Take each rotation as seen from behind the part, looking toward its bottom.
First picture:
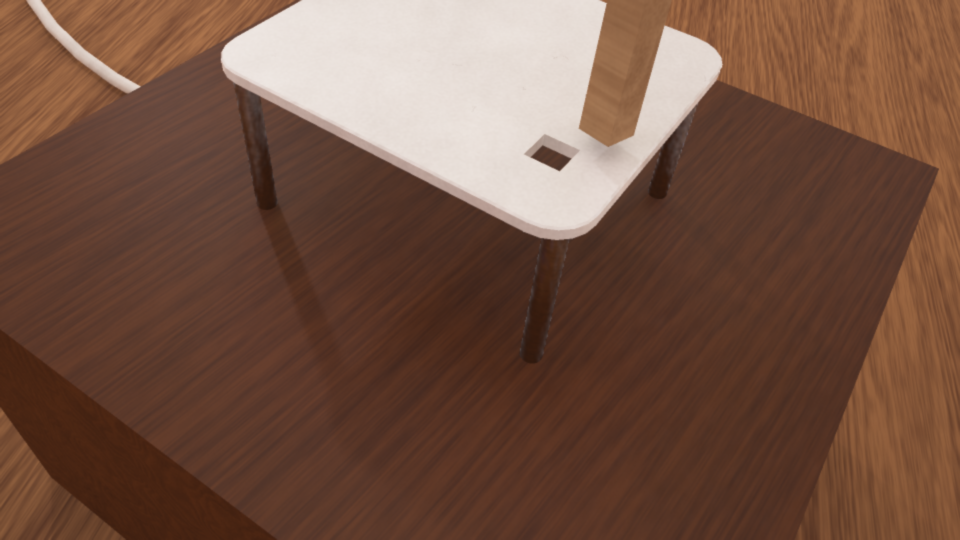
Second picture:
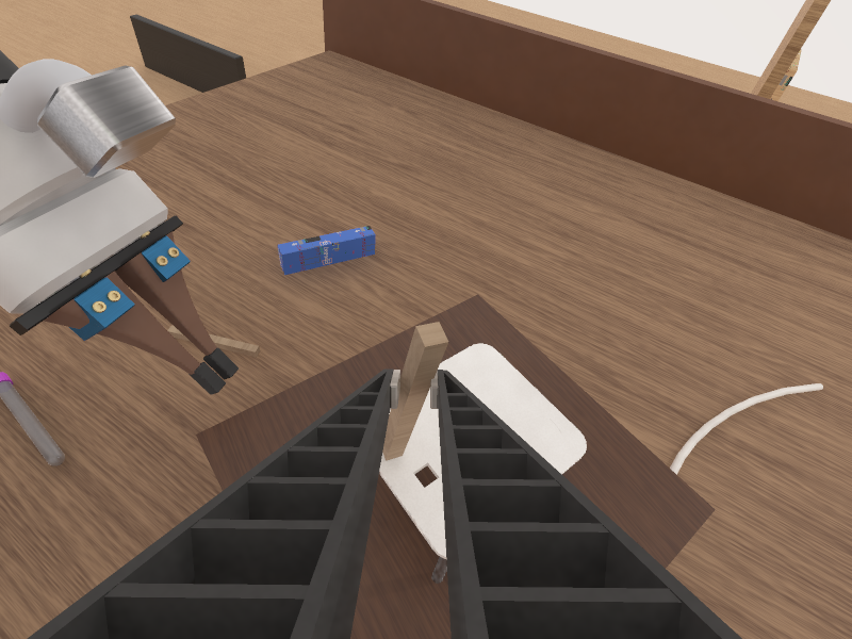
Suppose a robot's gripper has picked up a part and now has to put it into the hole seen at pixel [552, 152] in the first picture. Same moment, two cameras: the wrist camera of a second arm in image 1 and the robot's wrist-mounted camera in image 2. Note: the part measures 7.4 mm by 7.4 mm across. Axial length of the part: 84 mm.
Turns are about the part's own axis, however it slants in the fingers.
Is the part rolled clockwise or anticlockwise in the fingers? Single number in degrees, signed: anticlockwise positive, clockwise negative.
+22
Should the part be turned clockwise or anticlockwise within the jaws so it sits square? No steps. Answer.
Clockwise
